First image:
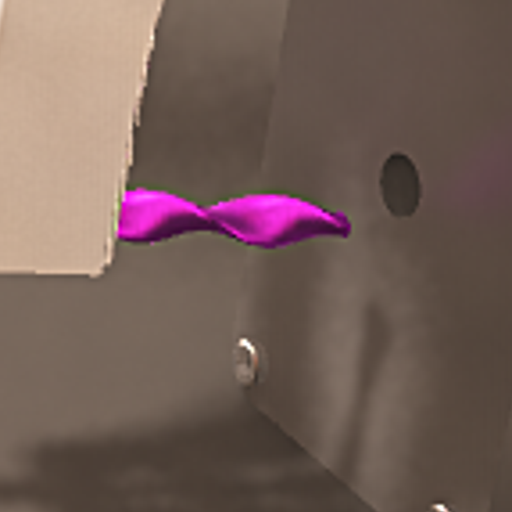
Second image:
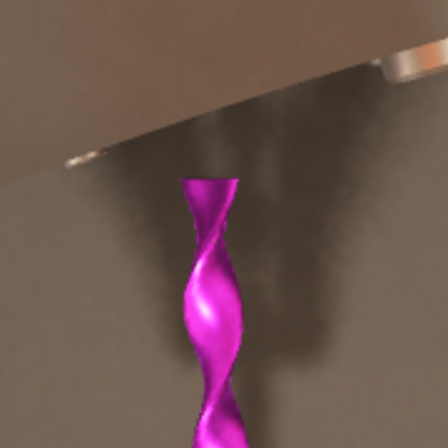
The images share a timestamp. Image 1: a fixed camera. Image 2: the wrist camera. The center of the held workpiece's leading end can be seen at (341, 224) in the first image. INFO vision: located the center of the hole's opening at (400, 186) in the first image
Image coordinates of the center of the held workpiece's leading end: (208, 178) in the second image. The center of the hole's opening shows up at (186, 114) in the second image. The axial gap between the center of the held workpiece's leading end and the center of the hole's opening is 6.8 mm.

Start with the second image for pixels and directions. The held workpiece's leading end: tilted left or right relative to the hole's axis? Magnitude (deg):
right, 17°

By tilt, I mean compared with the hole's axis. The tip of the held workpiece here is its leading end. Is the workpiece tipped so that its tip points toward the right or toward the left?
Its tip points toward the right.

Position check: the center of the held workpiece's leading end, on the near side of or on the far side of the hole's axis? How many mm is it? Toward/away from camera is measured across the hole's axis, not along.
far side, 4 mm

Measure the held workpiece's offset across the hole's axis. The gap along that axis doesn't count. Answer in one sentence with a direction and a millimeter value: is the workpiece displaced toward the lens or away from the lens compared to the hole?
It is displaced 4 mm away from the lens.
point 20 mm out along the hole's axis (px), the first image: (253, 209)
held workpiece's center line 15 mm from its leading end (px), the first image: (216, 219)
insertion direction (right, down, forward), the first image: [0.91, -0.18, 0.37]
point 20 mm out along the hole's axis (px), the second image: (253, 311)
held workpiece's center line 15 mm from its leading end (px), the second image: (214, 326)
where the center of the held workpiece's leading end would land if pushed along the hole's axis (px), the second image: (187, 113)
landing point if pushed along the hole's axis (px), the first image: (390, 216)
